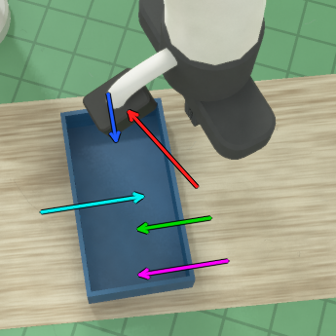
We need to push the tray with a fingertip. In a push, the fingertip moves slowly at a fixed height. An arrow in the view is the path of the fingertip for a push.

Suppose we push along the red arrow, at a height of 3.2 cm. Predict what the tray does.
It slides, and turns counterclockwise by about 15° (seen from above).
